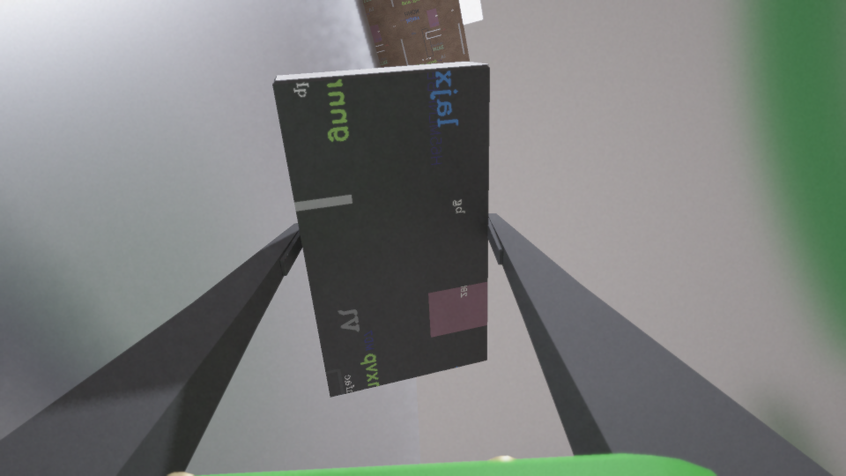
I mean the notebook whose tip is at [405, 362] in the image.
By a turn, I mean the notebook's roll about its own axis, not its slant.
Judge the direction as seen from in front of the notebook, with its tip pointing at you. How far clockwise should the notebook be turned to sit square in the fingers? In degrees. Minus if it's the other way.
-14
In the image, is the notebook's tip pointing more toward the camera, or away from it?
Away
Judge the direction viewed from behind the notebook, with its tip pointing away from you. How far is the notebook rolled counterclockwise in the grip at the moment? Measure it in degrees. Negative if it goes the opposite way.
14
